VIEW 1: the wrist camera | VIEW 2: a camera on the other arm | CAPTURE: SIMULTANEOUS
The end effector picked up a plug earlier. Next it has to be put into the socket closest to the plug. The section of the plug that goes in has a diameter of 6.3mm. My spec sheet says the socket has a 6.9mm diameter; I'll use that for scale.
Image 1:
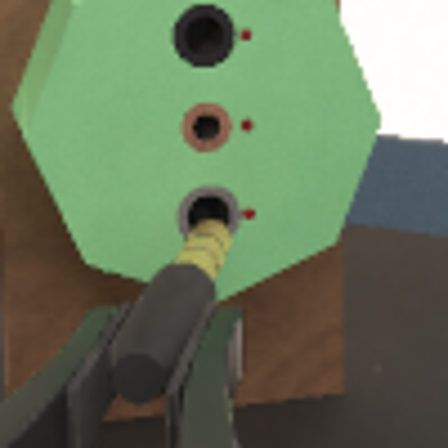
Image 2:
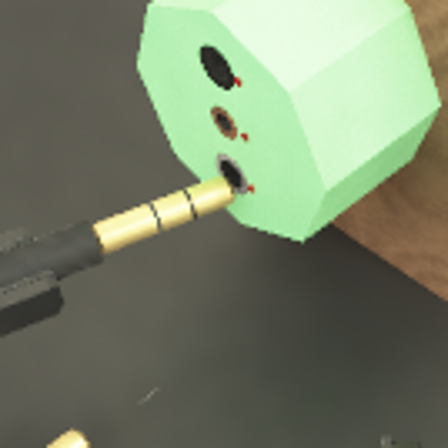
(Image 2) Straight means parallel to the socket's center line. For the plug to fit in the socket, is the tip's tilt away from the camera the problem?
No
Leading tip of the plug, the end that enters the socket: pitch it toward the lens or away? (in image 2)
Away
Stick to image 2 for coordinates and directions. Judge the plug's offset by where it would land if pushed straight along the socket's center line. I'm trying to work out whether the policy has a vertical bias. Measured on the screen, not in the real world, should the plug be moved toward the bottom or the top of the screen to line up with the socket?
Top
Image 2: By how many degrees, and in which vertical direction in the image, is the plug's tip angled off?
14° down
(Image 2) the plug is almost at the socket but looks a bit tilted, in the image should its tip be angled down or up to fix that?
its tip should be angled up.
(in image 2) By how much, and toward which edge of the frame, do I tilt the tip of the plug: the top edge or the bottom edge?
14° toward the top edge
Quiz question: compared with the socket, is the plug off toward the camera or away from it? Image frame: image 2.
Away from it
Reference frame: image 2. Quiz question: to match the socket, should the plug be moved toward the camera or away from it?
Toward it
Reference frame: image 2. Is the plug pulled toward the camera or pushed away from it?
pushed
